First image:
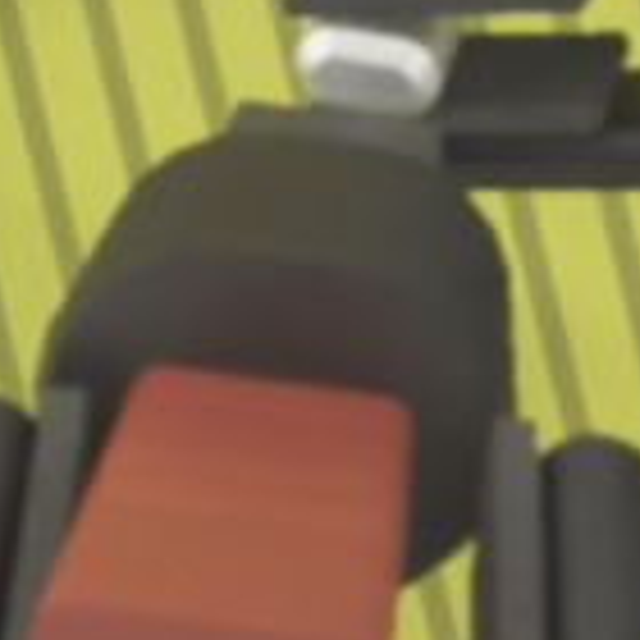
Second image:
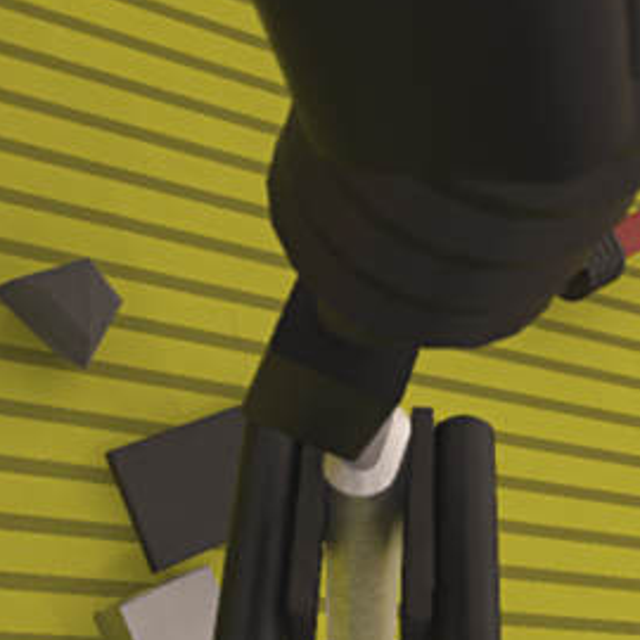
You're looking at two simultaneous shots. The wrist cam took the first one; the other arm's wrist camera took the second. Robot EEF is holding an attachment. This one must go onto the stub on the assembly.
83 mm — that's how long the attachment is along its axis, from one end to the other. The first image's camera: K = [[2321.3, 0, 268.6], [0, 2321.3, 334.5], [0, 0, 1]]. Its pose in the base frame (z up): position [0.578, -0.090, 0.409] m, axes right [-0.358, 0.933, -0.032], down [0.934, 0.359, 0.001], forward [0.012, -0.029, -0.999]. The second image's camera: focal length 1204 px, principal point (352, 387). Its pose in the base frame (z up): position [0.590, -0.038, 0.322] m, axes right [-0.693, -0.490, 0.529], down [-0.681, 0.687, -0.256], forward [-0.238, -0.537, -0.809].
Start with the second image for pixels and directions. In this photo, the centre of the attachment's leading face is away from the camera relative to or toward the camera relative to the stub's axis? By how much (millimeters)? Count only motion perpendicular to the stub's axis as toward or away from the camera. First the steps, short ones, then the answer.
The second image: leading end at (326, 366), stub at (367, 435)
The first image: leading end at (331, 182), stub at (362, 83)
Let g be the gap along the axis, d the offset away from the second image's camera, and s the offset to the right in the second image
s ≈ -3.7 mm
In the second image it looks 5.9 mm out along the axis: 0.58 g + 0.81 d + 0.02 s = 5.9
In the first image it looks 0.9 mm across the axis (right is positive): -0.84 d - 0.54 s = 0.9
Solving: g = 8.5 mm, d = 1.3 mm
So: away, 1.3 mm
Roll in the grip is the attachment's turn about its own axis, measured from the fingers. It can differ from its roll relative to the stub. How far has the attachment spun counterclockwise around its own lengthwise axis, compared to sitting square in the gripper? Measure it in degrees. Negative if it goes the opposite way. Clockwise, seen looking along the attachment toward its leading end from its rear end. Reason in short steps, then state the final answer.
Across its leading end, its midline runs from (268, 341) to (383, 391)
Square in the fingers, that would run from (267, 344) to (384, 388)
So it's rolled about 3° clockwise
So: -3
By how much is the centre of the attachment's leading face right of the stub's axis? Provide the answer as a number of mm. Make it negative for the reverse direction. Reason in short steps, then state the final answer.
Leading end at (326, 366), stub at (367, 435)
Gap along the axis ≈ 8.4 mm
Pushed straight on, it lands at (327, 423)
Its miss has a component of 40.3 px left
Scale that way ≈ 10.77 px/mm
Offset = 40.3 / 10.77 = 3.7 mm
So: -3.7
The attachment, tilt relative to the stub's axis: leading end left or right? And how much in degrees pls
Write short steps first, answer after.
Leading end at (326, 366)
20 mm back along its center line: (392, 250)
If it were straight, that would be at (323, 198)
The difference has a component of 69.6 px right
At about 13.55 px/mm, that's 69.6 / 13.55 = 5.1 mm
Its rear end leans asin(5.1 / 20) = 15° that way, so its leading end points left
So: left, 15 degrees
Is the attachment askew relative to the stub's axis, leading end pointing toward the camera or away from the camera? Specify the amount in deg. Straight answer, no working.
away, 13 degrees
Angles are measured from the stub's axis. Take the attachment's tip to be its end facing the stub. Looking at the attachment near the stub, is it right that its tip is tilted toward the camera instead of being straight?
No
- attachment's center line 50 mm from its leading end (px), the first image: (276, 408)
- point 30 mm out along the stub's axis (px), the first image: (268, 298)
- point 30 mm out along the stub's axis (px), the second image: (373, 195)
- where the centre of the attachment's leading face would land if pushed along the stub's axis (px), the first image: (355, 127)
